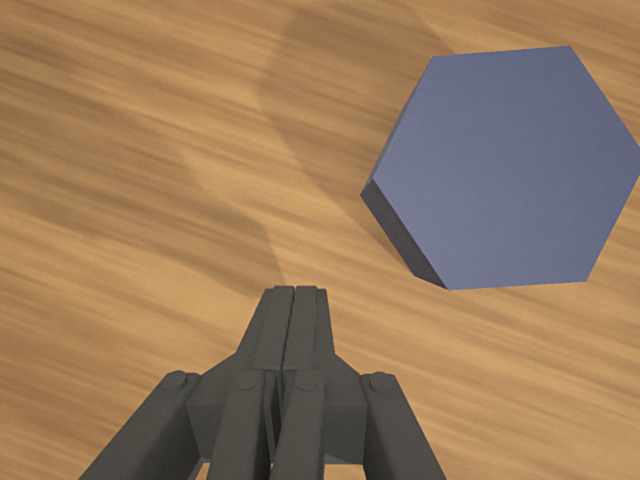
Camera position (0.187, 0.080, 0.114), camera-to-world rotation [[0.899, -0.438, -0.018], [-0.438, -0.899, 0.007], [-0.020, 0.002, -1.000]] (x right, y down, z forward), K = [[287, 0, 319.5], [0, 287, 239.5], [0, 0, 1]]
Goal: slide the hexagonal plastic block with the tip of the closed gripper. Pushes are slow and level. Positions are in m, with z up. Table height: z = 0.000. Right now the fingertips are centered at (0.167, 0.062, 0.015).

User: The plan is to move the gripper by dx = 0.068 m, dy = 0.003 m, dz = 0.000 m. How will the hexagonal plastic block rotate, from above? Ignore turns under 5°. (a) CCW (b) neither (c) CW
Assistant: a

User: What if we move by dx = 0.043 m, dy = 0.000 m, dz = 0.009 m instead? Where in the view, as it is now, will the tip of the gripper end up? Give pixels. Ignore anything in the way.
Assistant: (418, 259)

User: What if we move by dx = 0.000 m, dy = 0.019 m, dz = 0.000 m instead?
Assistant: (273, 263)

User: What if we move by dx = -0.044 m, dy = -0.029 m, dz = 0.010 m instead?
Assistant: (209, 463)

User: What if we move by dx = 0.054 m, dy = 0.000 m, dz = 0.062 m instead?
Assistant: (630, 250)

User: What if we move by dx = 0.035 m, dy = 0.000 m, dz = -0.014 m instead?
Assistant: (381, 264)
